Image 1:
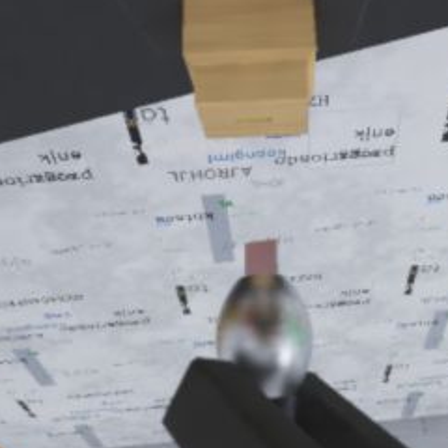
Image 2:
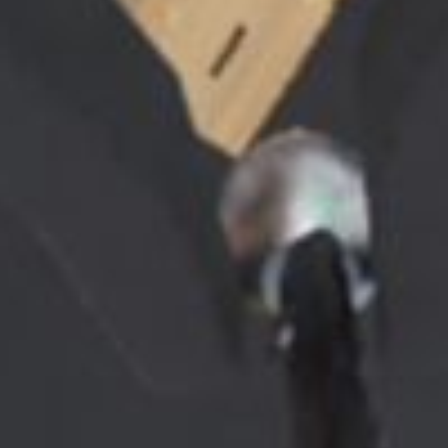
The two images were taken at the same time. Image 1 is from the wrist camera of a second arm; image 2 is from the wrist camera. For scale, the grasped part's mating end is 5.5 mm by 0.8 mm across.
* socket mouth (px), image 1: [254, 121]
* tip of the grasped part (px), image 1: [261, 241]
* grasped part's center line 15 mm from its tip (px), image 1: [264, 339]
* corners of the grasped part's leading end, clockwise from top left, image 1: [244, 243], [276, 238], [278, 239], [246, 244]
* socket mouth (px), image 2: [228, 52]
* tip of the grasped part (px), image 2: [291, 158]
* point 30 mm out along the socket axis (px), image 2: [240, 184]
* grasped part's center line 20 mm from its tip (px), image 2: [307, 263]
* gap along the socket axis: 18 mm
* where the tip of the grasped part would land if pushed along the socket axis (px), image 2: [279, 82]
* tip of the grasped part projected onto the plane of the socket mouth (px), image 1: [258, 136]
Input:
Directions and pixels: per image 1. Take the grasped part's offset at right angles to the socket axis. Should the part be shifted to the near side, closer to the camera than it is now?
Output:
Yes
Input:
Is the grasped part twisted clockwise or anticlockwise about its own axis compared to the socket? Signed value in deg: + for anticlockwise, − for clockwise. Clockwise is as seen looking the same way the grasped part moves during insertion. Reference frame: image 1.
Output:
19
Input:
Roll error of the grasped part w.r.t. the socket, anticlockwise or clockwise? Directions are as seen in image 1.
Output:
anticlockwise
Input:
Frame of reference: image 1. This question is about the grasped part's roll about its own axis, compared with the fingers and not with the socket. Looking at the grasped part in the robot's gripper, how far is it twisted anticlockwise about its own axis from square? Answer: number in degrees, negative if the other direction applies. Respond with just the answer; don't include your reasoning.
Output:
-20
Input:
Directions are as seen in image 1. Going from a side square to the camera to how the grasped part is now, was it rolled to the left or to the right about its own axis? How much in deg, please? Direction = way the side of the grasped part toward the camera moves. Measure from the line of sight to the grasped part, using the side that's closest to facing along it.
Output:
22 degrees left
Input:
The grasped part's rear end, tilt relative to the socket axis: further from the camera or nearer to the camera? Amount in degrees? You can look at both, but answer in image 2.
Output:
0 degrees
